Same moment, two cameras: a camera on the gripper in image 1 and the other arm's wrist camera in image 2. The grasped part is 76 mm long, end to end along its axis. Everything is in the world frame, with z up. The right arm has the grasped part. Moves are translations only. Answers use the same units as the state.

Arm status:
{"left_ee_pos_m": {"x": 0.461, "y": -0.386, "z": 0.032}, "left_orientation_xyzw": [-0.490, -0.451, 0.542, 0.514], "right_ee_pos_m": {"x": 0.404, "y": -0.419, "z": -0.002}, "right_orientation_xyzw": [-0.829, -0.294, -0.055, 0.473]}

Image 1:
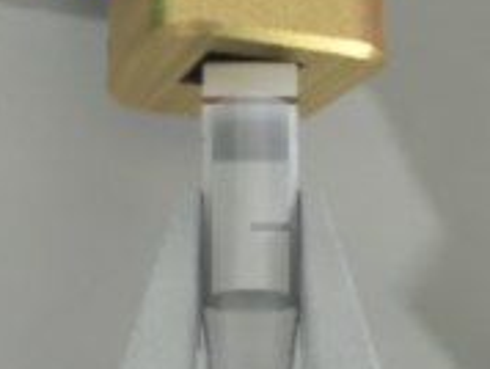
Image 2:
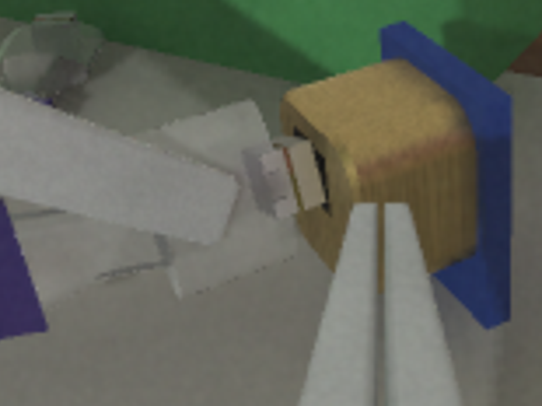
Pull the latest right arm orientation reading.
[-0.829, -0.294, -0.055, 0.473]
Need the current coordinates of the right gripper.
{"x": 0.404, "y": -0.419, "z": -0.002}
